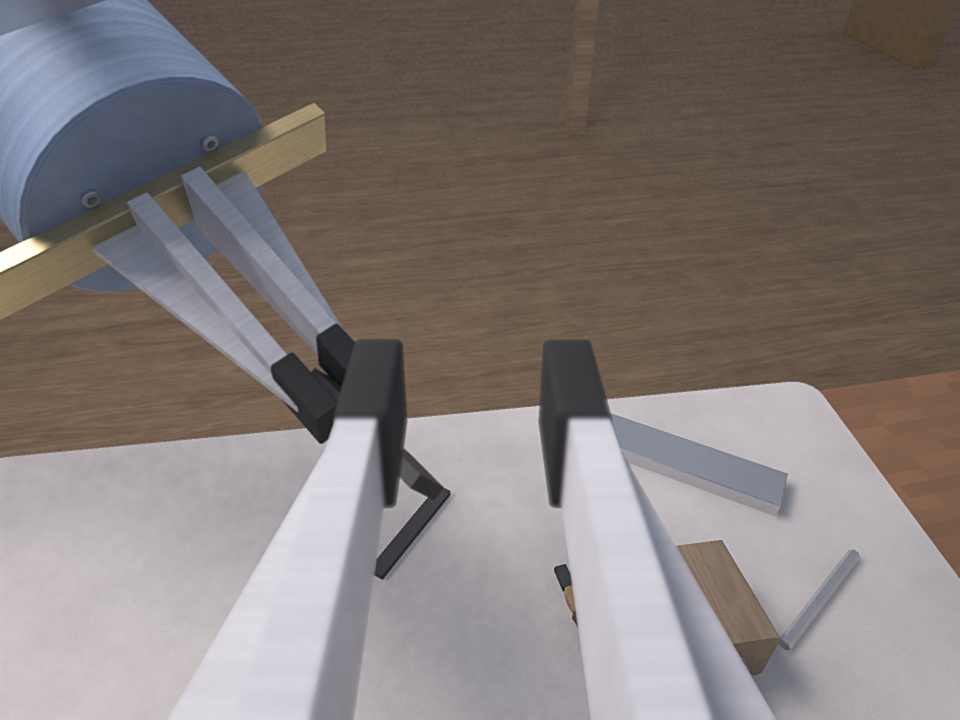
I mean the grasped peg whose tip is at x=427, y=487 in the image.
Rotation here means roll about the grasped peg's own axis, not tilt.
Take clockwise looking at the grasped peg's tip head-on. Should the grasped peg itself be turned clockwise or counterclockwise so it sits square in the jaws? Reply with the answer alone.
clockwise
